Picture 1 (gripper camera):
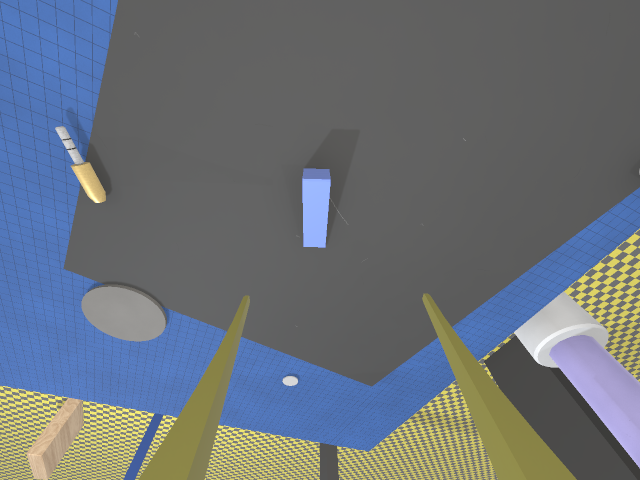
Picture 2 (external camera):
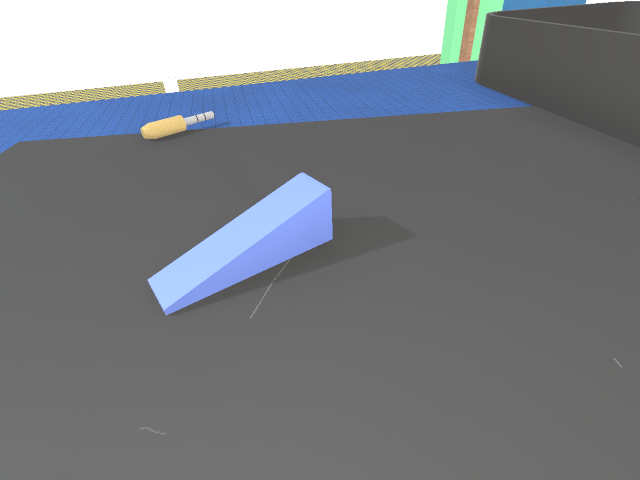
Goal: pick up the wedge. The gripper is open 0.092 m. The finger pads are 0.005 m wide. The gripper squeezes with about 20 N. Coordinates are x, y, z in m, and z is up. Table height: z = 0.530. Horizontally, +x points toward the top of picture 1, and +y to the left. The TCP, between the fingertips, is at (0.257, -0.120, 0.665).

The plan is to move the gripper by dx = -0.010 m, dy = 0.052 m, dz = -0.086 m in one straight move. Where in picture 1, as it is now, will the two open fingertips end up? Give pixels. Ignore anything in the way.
(209, 232) and (322, 231)

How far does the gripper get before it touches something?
All the way

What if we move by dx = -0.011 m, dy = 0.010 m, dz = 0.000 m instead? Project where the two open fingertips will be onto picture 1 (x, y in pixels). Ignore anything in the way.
(234, 312) and (401, 310)

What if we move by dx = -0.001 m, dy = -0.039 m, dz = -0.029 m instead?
(321, 265) and (468, 263)
